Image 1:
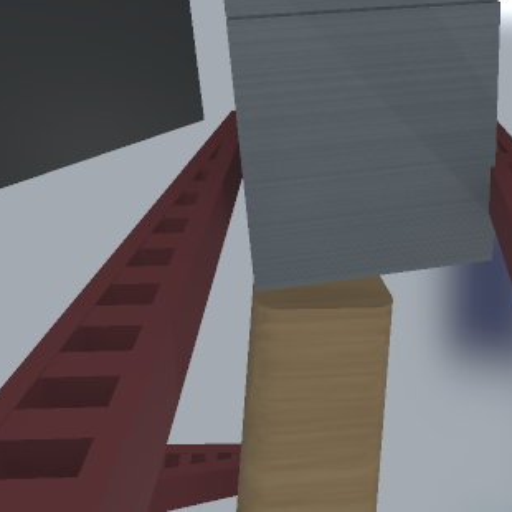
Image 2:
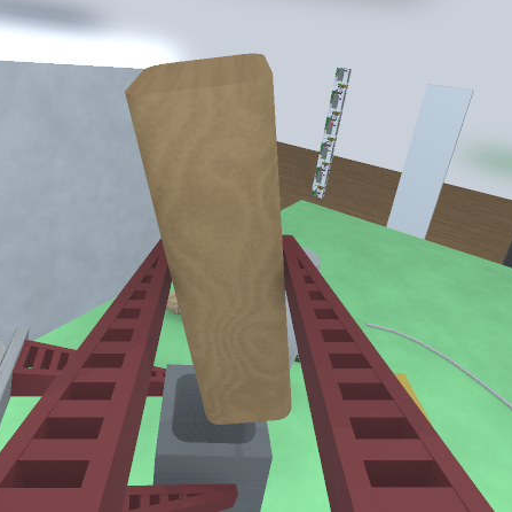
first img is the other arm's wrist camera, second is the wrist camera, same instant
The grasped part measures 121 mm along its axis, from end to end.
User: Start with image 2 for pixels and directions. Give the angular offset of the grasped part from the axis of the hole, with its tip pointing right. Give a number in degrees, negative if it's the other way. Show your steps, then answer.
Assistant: Tip at [246, 381]
50 mm back along its center line: [233, 289]
If it were straight, that would be at [265, 274]
The difference has a component of 29.9 px left
At about 2.89 px/mm, that's 29.9 / 2.89 = 10.3 mm
Its rear end leans asin(10.3 / 50) = 12° that way, so its tip points right
=> 12
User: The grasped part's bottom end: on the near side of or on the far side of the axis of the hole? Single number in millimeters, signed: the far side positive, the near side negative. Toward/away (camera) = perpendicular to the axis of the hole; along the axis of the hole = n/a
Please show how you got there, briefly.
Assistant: Image 2: tip at [246, 381], hole at [213, 405]
Image 1: tip at [320, 279], hole at [359, 212]
Let g be the gap along the axis, d the offset away from image 2's camera, and s the offset to the right in image 2
s ≈ 12.2 mm
In image 2 it looks 10.1 mm out along the axis: 0.66 g + 0.75 d - 0.04 s = 10.1
In image 1 it looks 16.1 mm out along the axis: 0.86 g - 0.16 d - 0.49 s = 16.1
Solving: g = 24.3 mm, d = -7.3 mm
=> -7.3
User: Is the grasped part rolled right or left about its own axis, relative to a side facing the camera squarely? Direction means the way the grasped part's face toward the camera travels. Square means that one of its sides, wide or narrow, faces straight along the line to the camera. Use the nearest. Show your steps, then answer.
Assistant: Across its tip, its midline runs from [206, 385] to [287, 378]
Square to the camera, that would run from [206, 388] to [287, 375]
So it's rolled about 5° left
=> left
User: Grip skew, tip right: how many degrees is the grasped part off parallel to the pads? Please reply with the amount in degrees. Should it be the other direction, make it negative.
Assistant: 7
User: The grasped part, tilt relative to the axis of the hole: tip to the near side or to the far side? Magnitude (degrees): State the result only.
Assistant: far side, 11°
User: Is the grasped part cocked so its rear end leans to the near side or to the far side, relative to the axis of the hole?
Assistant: near side
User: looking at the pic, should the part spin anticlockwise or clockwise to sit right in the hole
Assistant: anticlockwise
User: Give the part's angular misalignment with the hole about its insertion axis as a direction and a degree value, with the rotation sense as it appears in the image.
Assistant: clockwise 3 deg
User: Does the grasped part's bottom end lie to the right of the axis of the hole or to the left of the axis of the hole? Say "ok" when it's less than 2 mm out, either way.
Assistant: right
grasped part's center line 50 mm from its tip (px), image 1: [305, 470]
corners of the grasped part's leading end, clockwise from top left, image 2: [208, 351], [282, 344], [293, 418], [204, 425]
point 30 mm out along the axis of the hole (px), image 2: [221, 352]
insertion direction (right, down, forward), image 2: [-0.12, 0.93, 0.35]
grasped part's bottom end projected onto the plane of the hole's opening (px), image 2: [239, 425]
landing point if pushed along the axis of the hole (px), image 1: [314, 194]
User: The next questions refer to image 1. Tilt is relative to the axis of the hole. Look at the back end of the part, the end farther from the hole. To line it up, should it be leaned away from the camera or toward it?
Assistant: Away
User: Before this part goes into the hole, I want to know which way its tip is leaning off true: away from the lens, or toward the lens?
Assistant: Away from the lens
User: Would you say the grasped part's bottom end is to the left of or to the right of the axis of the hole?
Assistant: left
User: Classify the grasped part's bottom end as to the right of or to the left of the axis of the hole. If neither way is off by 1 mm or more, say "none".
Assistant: left
